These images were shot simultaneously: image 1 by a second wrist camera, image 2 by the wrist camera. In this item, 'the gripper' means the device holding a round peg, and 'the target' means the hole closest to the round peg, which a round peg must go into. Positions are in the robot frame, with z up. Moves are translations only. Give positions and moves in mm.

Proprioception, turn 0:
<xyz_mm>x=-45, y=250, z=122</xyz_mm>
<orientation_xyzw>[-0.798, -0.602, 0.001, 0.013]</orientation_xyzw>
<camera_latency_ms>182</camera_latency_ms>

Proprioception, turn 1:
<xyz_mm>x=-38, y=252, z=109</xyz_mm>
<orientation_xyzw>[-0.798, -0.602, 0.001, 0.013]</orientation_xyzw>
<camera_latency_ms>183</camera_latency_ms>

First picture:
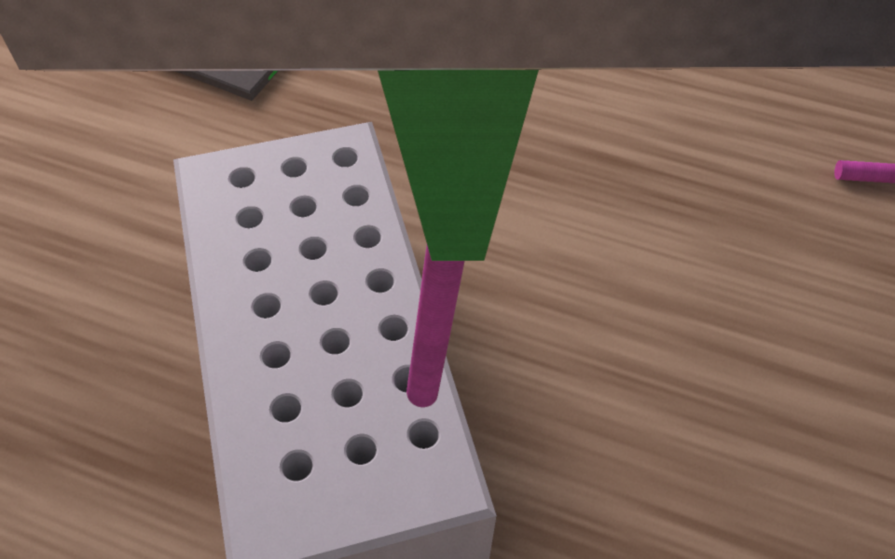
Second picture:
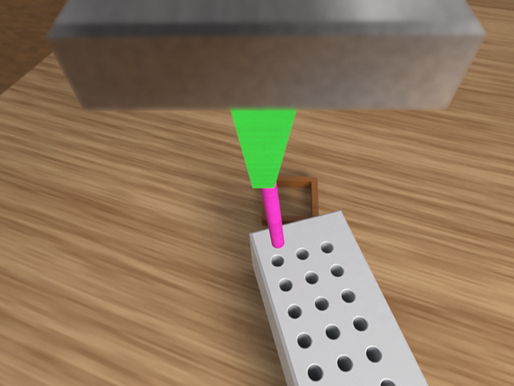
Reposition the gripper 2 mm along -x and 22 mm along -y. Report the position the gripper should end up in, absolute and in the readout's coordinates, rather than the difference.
x=-40, y=230, z=109
